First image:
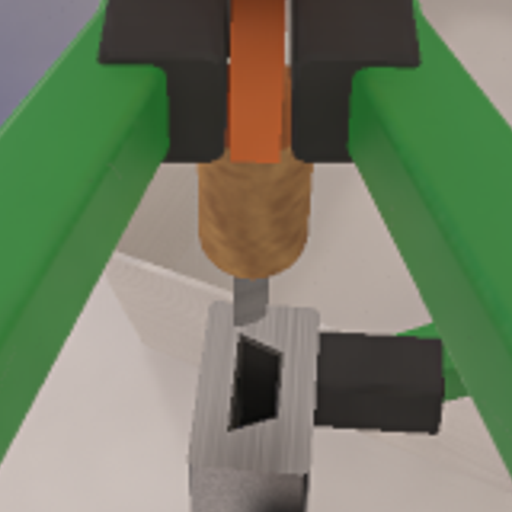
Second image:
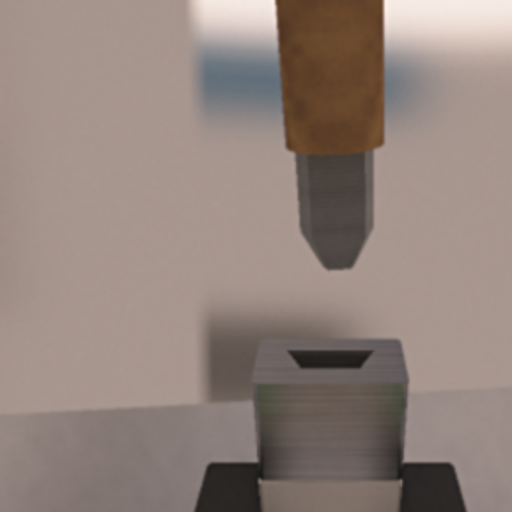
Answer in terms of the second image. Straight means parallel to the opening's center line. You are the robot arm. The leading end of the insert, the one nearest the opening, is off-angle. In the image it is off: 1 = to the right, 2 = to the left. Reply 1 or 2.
1

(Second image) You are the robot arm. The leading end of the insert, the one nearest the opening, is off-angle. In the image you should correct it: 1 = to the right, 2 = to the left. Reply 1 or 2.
2

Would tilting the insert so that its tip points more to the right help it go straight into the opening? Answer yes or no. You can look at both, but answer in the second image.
no

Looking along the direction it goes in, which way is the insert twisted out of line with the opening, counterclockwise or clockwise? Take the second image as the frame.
It's twisted 3° counterclockwise out of line.

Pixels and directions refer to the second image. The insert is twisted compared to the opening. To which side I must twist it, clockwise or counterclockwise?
Clockwise

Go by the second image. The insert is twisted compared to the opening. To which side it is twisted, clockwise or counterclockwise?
Counterclockwise

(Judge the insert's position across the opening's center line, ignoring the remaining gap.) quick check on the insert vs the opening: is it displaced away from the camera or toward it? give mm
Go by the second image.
away from the camera, 1.1 mm

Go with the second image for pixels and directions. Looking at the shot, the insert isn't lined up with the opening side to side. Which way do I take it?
Left

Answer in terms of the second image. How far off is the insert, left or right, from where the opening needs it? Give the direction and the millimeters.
1.4 mm right

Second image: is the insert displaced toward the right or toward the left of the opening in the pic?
toward the right
